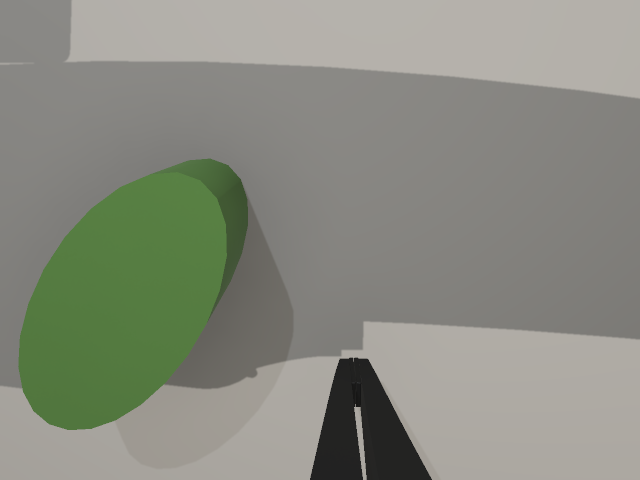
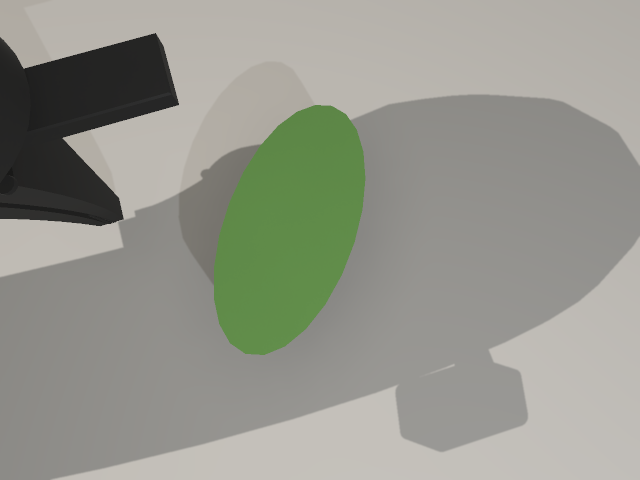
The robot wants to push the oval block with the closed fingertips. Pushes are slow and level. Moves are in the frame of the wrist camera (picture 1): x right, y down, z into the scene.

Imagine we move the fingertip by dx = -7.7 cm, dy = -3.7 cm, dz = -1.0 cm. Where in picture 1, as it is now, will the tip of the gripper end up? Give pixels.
(155, 280)

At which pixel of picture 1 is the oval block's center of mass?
(141, 290)

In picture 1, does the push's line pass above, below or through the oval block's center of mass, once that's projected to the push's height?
Above it

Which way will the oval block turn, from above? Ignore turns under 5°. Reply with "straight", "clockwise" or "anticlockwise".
anticlockwise

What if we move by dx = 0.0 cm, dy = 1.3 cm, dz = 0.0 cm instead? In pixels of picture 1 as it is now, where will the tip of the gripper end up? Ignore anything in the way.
(353, 401)

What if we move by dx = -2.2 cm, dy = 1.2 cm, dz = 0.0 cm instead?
(298, 399)

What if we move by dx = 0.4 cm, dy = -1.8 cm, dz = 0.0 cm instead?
(362, 325)

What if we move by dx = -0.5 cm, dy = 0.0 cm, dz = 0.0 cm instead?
(340, 368)
